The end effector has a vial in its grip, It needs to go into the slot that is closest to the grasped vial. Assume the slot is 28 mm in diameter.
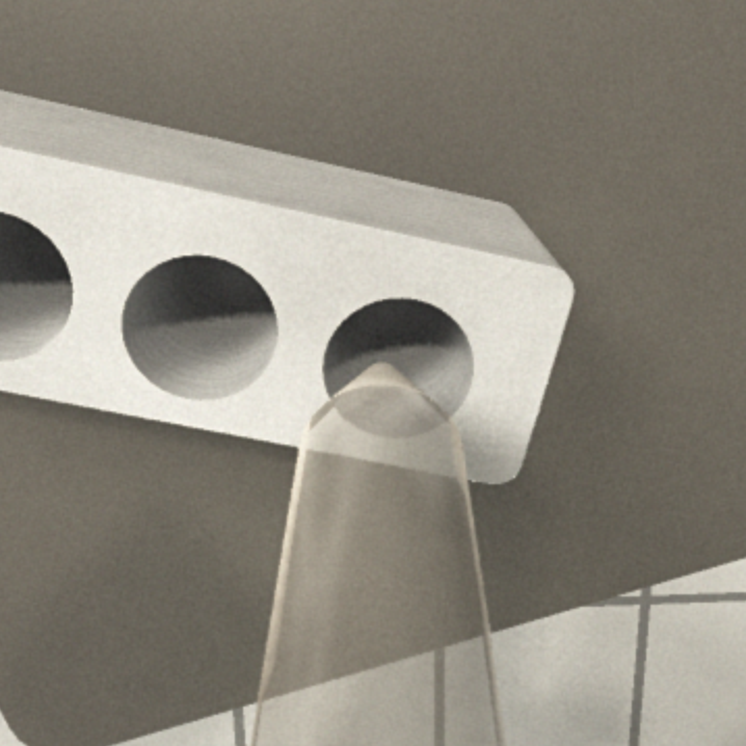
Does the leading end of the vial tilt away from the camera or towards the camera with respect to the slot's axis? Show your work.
Leading end at (381, 378)
50 mm back along its center line: (380, 592)
If it were straight, that would be at (394, 555)
The difference has a component of 37.2 px away from the camera
At about 7.04 px/mm, that's 37.2 / 7.04 = 5.3 mm
Its back end leans asin(5.3 / 50) = 6° that way, so its leading end points towards the camera
=> Towards
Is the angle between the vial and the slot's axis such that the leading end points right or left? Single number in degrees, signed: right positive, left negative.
3
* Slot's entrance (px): (398, 369)
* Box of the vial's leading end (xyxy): [364, 362, 399, 393]
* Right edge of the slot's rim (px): (473, 362)
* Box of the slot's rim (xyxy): [322, 298, 473, 437]
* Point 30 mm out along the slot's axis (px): (408, 454)
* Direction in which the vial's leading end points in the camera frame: [0.00, -0.36, 0.93]
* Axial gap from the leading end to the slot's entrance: 2.9 mm
